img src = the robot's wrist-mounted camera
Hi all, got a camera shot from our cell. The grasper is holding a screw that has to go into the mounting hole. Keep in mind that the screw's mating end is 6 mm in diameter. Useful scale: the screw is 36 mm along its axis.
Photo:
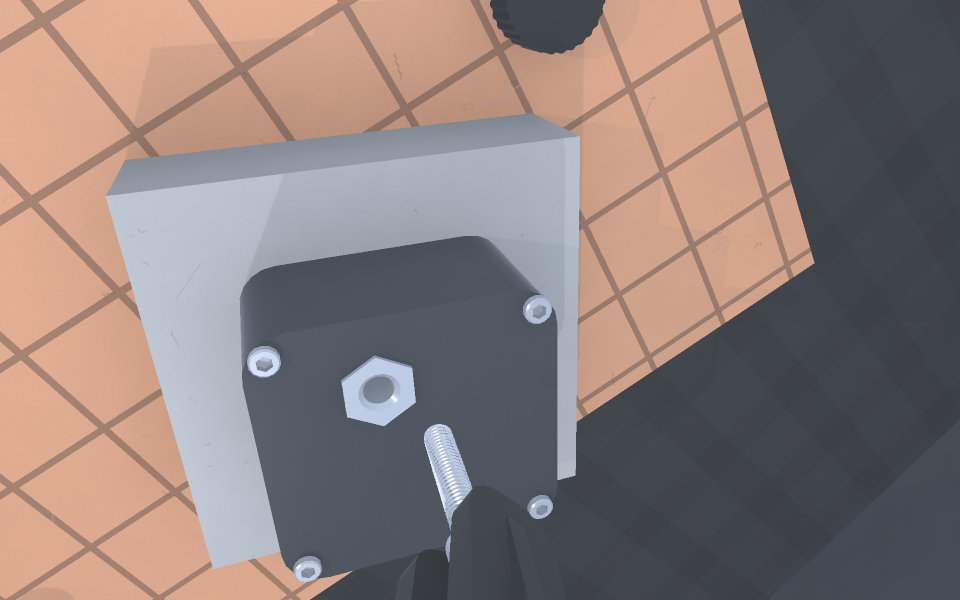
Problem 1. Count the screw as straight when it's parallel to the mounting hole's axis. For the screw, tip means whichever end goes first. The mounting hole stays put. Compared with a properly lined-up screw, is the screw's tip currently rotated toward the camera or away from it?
The tip is rotated 3° away from the camera.
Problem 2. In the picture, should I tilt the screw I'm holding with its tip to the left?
Yes
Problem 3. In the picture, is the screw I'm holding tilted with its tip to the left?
No
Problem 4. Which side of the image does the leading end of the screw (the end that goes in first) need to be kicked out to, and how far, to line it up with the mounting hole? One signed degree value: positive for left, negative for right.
3°
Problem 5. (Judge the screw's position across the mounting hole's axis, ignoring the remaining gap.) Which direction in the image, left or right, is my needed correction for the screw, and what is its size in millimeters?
Left, 8.1 mm
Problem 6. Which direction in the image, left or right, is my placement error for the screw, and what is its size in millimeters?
Right, 8.1 mm
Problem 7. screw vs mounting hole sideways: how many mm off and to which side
8.1 mm, right
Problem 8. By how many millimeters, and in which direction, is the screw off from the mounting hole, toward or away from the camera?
1.1 mm toward the camera
